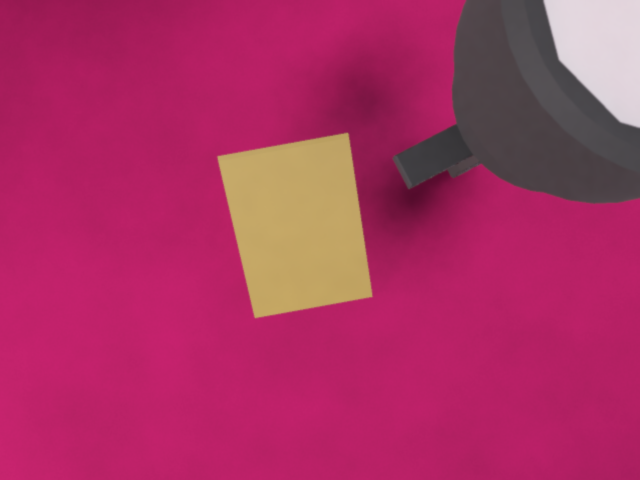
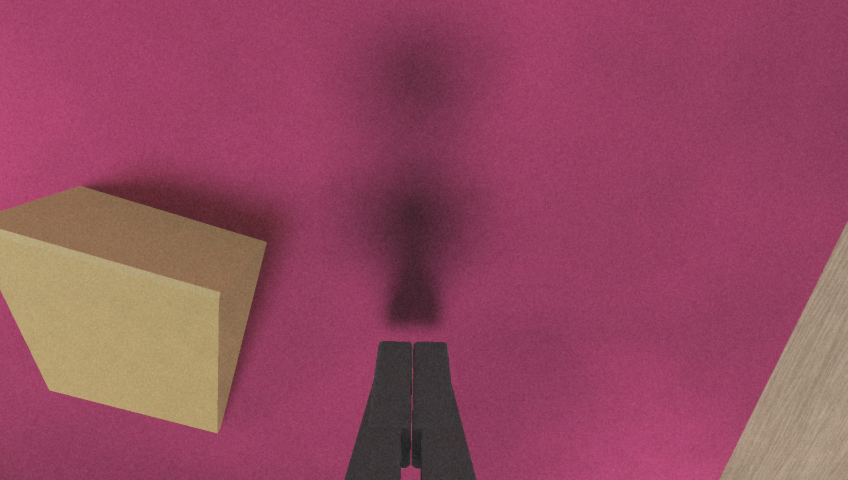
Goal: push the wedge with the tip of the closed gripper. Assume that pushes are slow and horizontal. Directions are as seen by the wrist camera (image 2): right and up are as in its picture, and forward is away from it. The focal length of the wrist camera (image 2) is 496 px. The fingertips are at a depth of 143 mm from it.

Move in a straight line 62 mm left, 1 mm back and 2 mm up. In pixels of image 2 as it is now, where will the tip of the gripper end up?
(195, 353)

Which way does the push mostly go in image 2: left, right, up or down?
left

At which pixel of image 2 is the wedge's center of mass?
(139, 307)

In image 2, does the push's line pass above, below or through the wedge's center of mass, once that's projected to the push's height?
Below it

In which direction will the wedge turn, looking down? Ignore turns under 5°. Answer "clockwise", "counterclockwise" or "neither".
clockwise

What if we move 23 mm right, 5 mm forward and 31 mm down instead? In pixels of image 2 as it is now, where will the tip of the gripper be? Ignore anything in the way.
(491, 457)

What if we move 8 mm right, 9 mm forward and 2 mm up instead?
(438, 344)

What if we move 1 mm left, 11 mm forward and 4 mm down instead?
(410, 362)

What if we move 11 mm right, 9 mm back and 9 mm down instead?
(451, 398)

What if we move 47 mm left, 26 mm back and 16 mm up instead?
(212, 315)

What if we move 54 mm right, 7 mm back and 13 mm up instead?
(610, 316)
